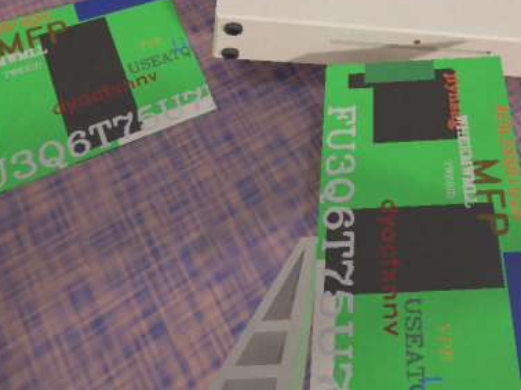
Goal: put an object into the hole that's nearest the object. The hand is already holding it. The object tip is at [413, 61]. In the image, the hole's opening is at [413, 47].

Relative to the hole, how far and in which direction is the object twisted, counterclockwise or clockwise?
It's twisted 19° counterclockwise.

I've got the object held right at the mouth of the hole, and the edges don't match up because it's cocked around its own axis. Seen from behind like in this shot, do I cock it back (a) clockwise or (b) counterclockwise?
a

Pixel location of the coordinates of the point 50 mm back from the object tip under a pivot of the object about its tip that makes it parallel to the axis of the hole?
[431, 233]

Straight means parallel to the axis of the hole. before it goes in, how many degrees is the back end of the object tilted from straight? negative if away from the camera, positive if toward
+4°

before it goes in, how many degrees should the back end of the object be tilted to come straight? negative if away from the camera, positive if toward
-4°

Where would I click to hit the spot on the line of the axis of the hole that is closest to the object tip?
[415, 69]

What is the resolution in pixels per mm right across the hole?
3.1

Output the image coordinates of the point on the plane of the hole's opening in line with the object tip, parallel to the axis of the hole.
[410, 38]

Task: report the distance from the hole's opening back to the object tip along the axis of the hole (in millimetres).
8.0 mm

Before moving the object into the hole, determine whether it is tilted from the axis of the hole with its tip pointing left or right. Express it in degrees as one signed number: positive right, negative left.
+2

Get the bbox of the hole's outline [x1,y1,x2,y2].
[328, 39, 492, 55]

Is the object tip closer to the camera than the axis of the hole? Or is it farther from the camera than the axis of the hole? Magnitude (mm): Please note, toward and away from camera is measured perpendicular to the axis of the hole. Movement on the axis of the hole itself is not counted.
Closer, 6.1 mm

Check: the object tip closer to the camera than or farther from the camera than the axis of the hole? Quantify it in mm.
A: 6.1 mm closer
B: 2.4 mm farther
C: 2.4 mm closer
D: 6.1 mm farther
A
